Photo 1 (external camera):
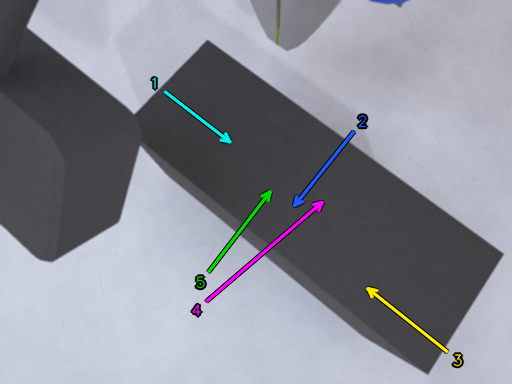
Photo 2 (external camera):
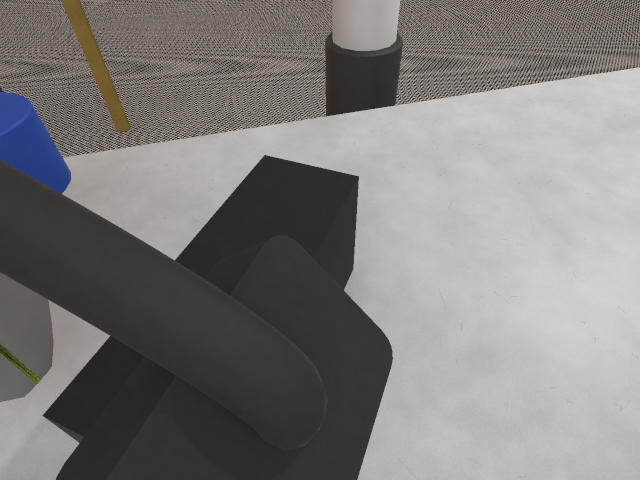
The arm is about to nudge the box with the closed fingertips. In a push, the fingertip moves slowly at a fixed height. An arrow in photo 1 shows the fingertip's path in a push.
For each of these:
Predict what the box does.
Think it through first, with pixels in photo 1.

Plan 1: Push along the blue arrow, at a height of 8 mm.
Center of mass: (294, 205)
Path: (353, 132) to (294, 205)
Looking along the push, its line passes 1 mm right of the center of mass.
That leaves almost no lever to turn it.
Answer: It slides along with almost no turn.
